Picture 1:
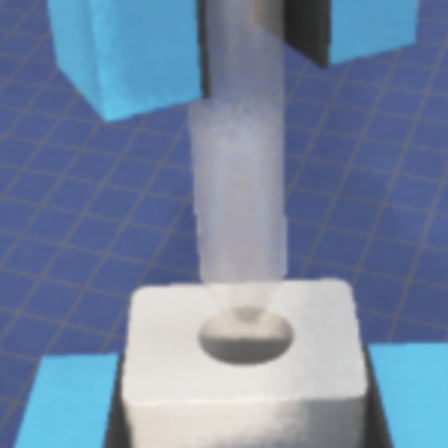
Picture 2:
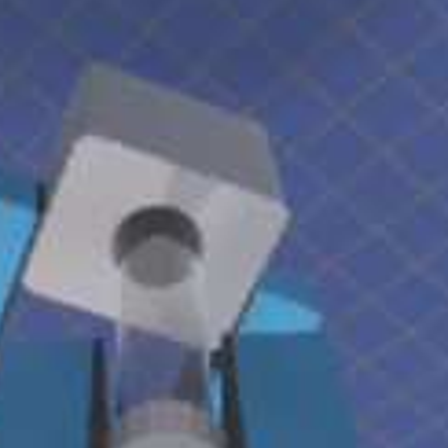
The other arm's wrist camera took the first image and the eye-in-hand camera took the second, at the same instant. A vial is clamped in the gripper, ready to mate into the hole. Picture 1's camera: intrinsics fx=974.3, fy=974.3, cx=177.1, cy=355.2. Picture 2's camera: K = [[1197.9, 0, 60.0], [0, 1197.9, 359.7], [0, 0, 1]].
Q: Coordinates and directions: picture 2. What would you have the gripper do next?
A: It's lined up and straight, so guide it straight in.
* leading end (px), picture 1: (245, 331)
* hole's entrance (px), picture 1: (245, 335)
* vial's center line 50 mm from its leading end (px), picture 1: (233, 45)
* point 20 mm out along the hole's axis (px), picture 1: (242, 234)
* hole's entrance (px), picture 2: (157, 247)
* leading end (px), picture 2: (158, 243)
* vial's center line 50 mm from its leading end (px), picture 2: (164, 401)
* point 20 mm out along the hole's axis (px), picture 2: (159, 302)
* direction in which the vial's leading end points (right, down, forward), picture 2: [0.05, -0.53, 0.85]
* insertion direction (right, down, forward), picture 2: [0.05, -0.53, 0.85]
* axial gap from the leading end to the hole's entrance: 0.2 mm
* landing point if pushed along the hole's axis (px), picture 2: (158, 243)
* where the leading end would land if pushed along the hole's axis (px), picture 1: (245, 332)
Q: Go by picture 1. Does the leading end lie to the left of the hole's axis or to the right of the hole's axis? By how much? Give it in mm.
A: left, 0.1 mm
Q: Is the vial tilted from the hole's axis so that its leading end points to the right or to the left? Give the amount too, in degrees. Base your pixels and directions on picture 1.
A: 0°
